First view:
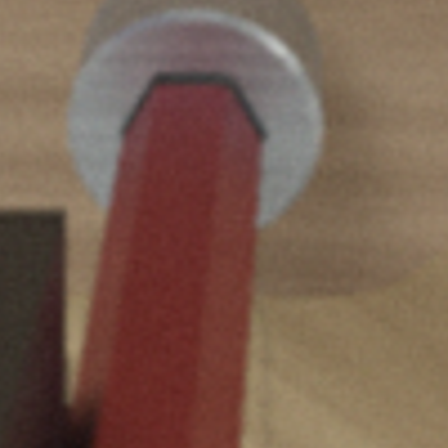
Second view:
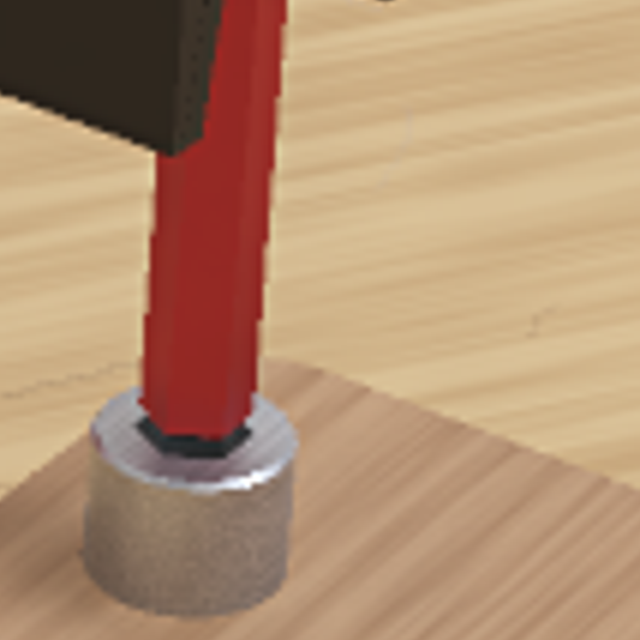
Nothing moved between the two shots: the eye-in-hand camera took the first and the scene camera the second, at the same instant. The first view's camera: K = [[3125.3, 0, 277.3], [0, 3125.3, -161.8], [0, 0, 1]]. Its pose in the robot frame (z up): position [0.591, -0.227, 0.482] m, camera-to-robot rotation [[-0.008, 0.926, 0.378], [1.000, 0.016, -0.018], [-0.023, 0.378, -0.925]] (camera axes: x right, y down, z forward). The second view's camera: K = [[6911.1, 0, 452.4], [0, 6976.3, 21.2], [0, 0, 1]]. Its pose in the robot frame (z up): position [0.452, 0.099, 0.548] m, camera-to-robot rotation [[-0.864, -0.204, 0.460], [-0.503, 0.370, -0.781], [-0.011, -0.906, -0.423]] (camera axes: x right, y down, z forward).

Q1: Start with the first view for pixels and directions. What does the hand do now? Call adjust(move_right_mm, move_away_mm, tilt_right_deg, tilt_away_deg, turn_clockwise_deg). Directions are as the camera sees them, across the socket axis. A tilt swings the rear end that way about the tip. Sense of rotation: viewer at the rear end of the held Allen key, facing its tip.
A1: adjust(0.0, 0.0, 0, 0, 0)
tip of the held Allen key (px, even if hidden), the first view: (192, 140)
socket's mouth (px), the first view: (193, 133)
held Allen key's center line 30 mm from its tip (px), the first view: (159, 396)
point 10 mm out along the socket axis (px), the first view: (183, 207)
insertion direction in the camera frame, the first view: [0.02, -0.28, 0.96]
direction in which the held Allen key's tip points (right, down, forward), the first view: [0.02, -0.28, 0.96]
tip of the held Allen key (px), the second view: (195, 415)
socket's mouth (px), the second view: (194, 429)
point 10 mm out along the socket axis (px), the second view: (204, 296)
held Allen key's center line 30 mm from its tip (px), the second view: (227, 4)
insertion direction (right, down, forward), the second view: [-0.08, 0.88, 0.47]
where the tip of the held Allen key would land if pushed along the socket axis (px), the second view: (194, 430)
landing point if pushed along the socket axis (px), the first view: (193, 133)
